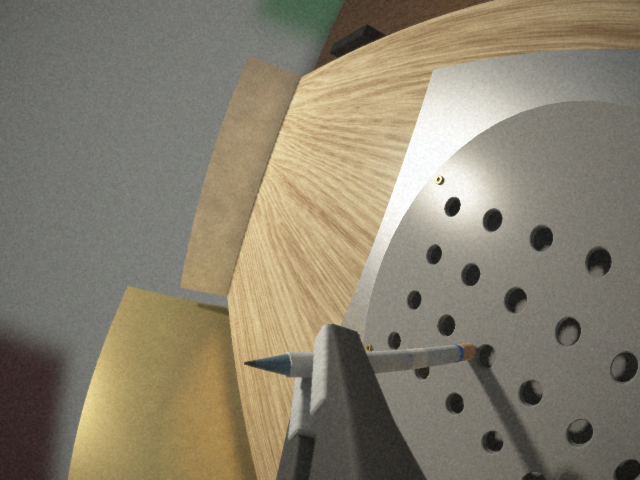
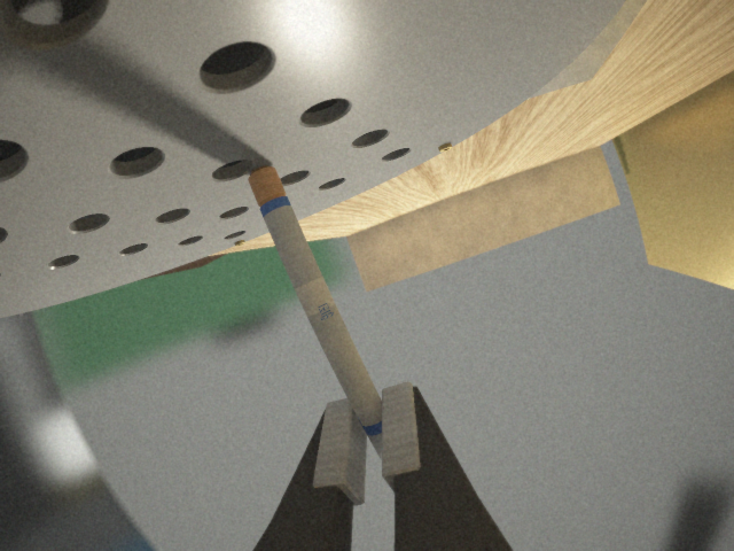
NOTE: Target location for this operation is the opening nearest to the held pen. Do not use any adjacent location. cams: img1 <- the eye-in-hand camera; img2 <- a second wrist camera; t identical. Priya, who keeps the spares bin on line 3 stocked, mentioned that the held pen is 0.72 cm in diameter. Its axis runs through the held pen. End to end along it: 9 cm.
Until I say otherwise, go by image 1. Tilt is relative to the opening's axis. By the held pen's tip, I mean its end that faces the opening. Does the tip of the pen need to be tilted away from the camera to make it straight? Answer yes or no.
yes
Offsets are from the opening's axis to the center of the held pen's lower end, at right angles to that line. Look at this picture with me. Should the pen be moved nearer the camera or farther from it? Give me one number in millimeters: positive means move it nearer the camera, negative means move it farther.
+7 mm
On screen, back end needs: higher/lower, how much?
Higher, 2.7°
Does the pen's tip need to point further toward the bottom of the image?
Yes
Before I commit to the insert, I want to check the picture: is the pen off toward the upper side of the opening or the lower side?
It's off toward the upper side in the picture.
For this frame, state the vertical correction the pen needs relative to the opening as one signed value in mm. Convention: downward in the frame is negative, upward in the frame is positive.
-3 mm
